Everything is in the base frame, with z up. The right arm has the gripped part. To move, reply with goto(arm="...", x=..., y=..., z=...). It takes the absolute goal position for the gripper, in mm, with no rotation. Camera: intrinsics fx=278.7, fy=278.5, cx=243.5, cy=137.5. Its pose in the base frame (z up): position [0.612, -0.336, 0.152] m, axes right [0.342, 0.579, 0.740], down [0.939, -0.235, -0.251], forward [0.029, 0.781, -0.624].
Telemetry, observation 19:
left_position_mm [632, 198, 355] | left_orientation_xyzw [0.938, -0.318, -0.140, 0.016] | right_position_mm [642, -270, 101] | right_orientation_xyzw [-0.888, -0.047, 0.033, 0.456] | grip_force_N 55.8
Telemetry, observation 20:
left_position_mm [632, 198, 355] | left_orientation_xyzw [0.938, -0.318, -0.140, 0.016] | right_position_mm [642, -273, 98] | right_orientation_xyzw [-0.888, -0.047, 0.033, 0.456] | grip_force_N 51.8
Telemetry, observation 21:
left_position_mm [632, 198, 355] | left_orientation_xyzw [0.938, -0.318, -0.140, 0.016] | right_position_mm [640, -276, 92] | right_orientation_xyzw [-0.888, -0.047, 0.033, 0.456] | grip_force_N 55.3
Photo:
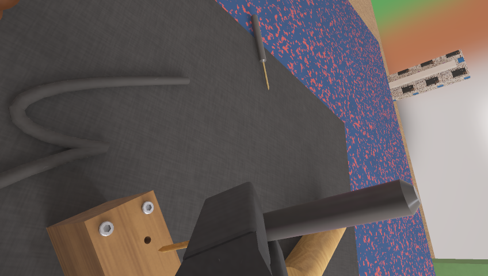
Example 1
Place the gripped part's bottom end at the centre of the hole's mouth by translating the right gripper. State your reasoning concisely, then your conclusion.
Now at [640, -276, 92]
Move by [-3, 2, -9]
x: 640 - 3 = 637
y: -276 + 2 = -274
z: 92 - 9 = 83
Answer: goto(arm="right", x=637, y=-274, z=83)
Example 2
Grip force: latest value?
55.3 N
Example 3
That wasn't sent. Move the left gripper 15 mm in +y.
goto(arm="left", x=632, y=213, z=355)
